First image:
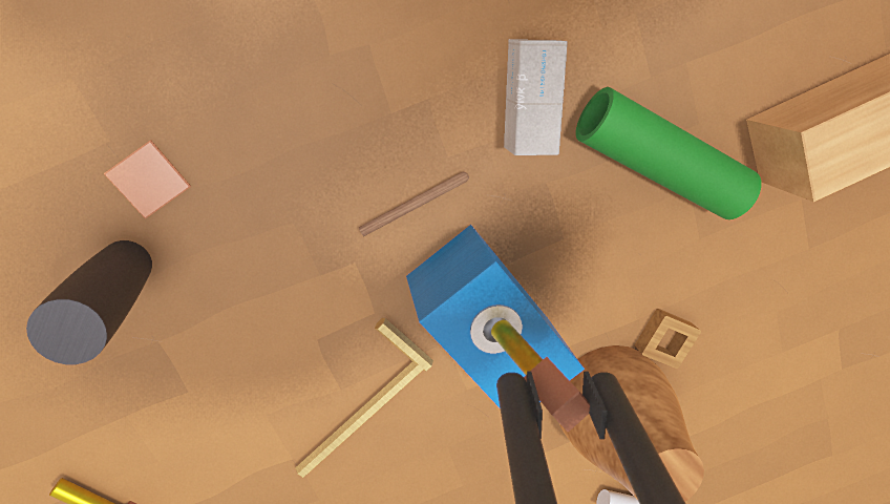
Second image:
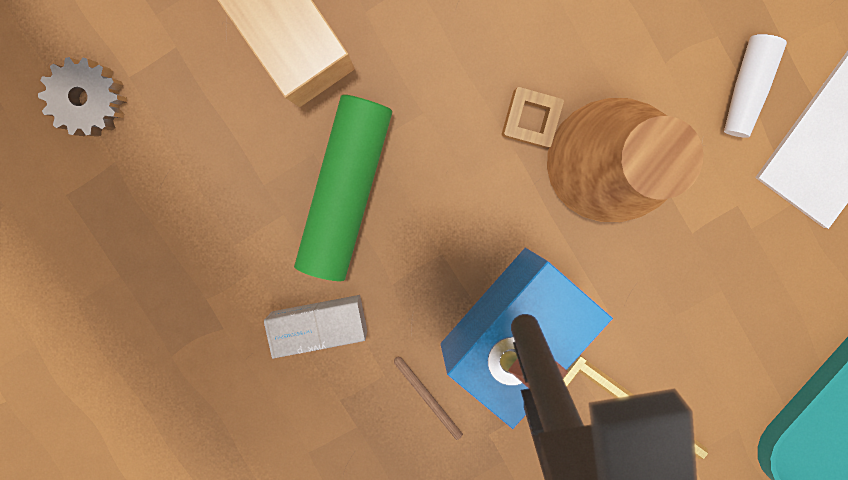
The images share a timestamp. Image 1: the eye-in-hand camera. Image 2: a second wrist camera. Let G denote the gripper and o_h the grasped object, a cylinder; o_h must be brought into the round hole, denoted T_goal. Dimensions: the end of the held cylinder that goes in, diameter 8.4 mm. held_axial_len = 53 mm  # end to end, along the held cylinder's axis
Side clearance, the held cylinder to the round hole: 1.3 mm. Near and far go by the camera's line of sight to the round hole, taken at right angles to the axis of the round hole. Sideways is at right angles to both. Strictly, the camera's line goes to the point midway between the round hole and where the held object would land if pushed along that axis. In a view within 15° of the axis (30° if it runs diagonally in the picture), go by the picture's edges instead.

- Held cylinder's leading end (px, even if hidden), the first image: (500, 328)
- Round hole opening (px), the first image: (496, 330)
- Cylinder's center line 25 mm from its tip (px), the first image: (531, 364)
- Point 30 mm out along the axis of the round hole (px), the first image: (517, 369)
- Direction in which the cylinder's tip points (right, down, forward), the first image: [-0.37, -0.41, 0.84]
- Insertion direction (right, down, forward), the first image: [-0.16, -0.34, 0.92]
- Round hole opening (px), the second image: (512, 361)
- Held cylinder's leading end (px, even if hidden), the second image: (509, 361)
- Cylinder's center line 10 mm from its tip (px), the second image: (515, 363)
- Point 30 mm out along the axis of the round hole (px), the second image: (527, 386)
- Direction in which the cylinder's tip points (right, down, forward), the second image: [-0.08, 0.12, 0.99]
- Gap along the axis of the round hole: 2 mm
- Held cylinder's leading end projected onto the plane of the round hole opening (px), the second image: (508, 359)
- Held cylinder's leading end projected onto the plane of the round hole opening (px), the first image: (499, 326)

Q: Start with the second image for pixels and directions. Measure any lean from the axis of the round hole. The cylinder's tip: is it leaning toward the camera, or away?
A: away

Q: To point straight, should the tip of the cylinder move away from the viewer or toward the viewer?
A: toward

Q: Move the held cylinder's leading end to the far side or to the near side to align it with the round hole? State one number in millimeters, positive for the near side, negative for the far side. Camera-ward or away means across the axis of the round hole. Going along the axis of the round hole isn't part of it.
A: -1

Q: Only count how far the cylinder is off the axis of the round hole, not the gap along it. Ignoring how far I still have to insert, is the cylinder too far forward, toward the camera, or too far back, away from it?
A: It's too far forward.

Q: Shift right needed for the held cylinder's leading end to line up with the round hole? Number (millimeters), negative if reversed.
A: 1

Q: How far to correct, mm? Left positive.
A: -1 mm
